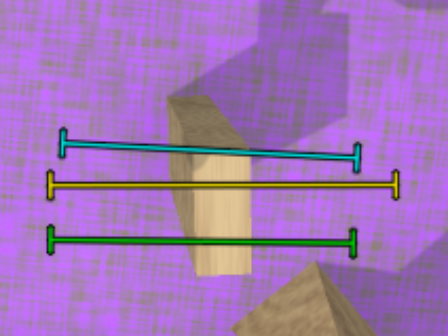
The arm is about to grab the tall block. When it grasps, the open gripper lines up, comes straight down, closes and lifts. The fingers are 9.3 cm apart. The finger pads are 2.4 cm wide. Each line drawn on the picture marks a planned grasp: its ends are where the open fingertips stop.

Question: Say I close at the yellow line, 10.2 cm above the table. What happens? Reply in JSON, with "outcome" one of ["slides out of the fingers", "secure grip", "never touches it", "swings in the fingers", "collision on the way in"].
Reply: {"outcome": "never touches it"}
